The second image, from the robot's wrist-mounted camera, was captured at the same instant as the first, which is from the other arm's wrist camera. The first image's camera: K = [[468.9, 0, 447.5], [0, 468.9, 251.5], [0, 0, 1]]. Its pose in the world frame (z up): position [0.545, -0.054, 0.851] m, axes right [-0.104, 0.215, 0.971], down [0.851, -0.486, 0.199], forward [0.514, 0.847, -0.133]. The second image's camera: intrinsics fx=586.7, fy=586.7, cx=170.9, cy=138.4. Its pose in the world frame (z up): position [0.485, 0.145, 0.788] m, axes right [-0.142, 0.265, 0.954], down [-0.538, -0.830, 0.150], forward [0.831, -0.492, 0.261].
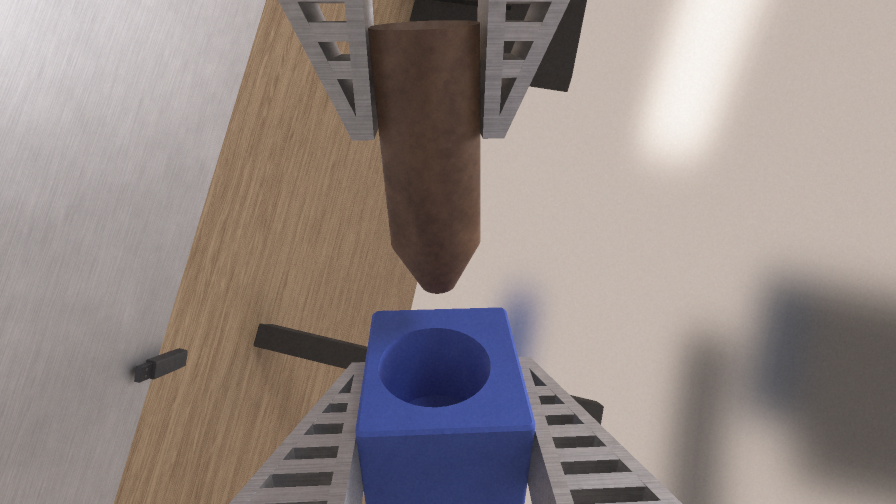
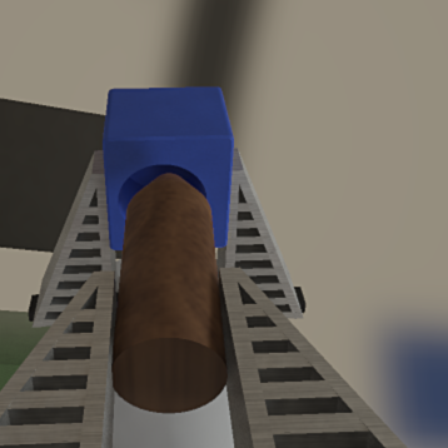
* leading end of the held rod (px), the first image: (438, 284)
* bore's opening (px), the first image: (434, 363)
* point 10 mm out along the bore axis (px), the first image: (434, 333)
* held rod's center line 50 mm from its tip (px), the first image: (427, 94)
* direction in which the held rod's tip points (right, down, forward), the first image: [0.04, 0.87, 0.50]
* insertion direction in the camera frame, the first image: [0.00, 0.87, 0.50]
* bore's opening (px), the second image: (162, 201)
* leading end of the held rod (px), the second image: (168, 186)
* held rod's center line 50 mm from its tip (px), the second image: (168, 322)
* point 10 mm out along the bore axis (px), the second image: (163, 221)
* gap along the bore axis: 14 mm
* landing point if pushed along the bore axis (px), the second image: (167, 160)
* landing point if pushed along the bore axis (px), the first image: (438, 324)
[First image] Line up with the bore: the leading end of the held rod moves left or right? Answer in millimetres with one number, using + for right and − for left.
-1
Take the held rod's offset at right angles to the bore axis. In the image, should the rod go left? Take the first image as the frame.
Yes
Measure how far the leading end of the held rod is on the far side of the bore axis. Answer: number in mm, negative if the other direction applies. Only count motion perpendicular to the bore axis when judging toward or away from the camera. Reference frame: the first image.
16
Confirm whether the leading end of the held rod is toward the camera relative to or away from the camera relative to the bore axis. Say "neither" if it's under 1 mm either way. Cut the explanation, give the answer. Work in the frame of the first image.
away
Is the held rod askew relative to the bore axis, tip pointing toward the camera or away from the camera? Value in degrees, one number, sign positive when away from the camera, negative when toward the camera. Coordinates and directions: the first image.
0
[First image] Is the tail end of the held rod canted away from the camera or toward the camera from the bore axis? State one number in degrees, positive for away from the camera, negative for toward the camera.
0
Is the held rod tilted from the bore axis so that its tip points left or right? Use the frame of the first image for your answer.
right
